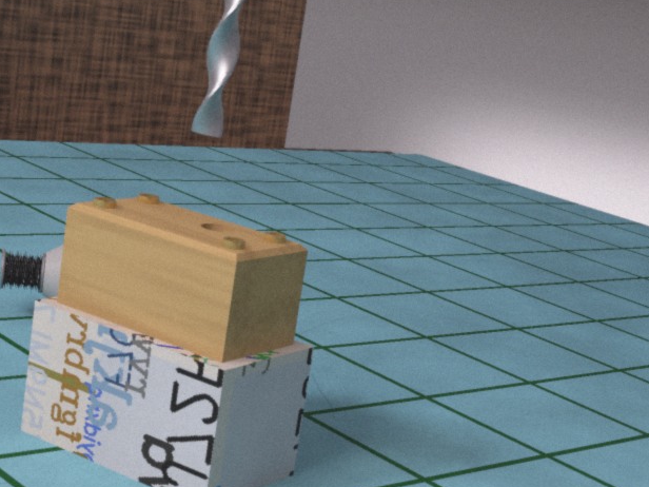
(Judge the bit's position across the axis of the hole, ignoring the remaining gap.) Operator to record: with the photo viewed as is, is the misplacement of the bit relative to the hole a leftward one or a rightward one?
Leftward

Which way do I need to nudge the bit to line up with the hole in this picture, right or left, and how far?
Right, 5 mm

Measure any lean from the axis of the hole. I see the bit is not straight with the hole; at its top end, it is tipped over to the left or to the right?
It is tipped to the right.

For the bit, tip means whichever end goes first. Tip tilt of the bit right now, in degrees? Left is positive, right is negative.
+4°

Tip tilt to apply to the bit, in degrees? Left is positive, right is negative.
-4°

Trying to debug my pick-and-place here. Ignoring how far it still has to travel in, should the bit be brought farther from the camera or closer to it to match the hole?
Closer

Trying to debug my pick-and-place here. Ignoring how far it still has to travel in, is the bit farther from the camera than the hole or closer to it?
Farther

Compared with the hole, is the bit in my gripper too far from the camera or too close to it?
It's too far from the camera.
